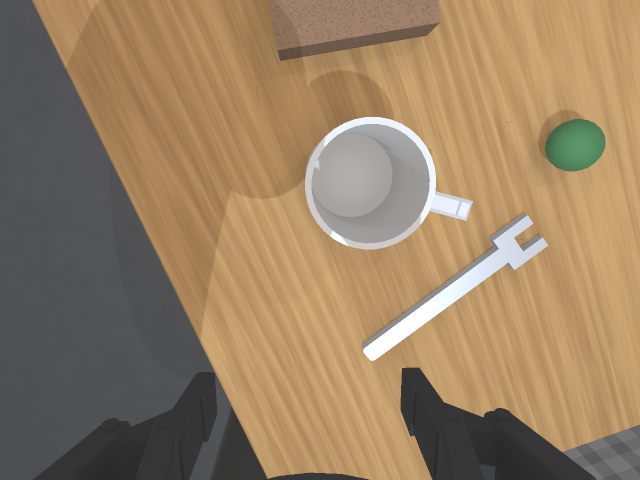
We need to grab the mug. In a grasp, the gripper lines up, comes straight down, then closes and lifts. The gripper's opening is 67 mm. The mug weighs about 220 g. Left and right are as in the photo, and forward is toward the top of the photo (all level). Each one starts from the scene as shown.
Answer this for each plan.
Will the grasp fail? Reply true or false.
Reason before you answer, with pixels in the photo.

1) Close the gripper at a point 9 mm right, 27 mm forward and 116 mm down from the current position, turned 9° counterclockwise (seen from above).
Open fingertips: (268, 255) and (373, 238)
Their height above the table: 72 mm
Way in: a finger hits the mug at (381, 241).
Answer: true

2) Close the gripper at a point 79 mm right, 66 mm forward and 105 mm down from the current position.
Open fingertips: (385, 186) and (497, 185)
Their height above the table: 84 mm
Way in: clear.
The fingers overlap it by 18 mm from their tips.
Width at the pads: 6 mm
Once gripped, the pads press on it about 5° from head-on.
Weight: about 220 g
Center of mass: (366, 181), 31 mm horizontally from the middle of where it's gripped
The pads can hold that.
Answer: false

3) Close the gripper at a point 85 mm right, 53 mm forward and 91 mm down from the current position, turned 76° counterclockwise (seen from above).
Open fingertips: (440, 267) and (476, 152)
Their height above the table: 97 mm
Way in: clear.
Between the pads: nothing. They close 8 mm short of it.
Answer: true

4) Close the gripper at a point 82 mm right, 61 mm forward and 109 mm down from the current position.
Open fingertips: (387, 193) and (497, 192)
Their height above the table: 79 mm
Way in: clear.
The fingers overlap it by 22 mm from their tips.
Width at the pads: 33 mm
Once gripped, the pads press on it about 10° from head-on.
Weight: about 220 g
Center of mass: (366, 181), 35 mm horizontally from the middle of where it's gripped
The pads can hold that.
Answer: false

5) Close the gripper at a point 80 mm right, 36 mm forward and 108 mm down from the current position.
Open fingertips: (383, 236) and (491, 234)
Their height above the table: 81 mm
Way in: a finger hits the mug at (389, 238).
Answer: true
